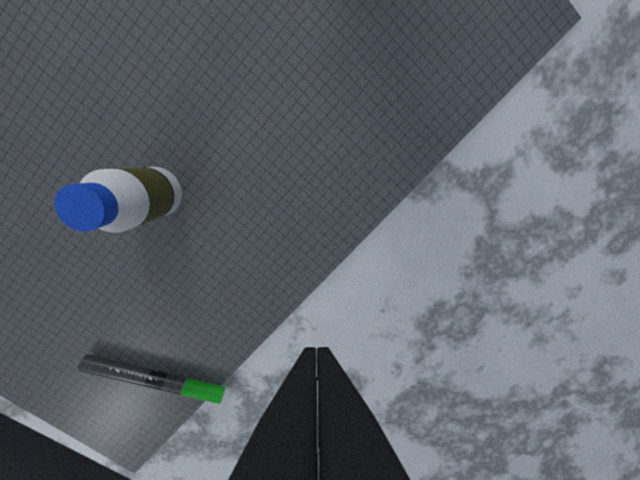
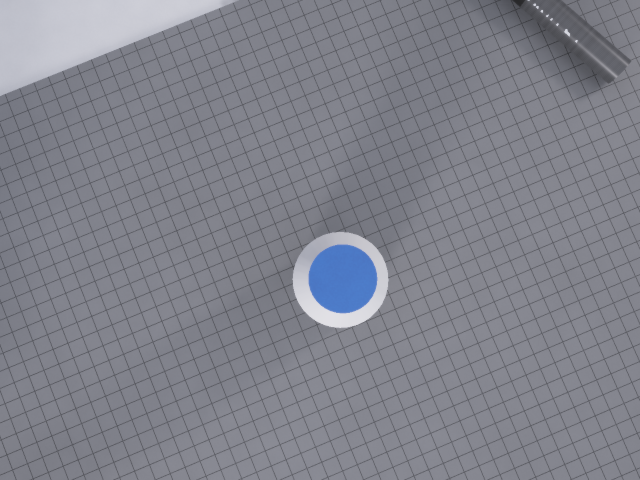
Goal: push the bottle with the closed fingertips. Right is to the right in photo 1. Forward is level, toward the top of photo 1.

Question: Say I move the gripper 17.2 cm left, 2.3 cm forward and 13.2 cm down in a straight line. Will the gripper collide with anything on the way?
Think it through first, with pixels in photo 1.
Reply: Path of the gripper's tip: (316, 356) to (116, 238)
Height above the table: 14.6 cm to 1.3 cm
Nothing is in the way.
Answer: No
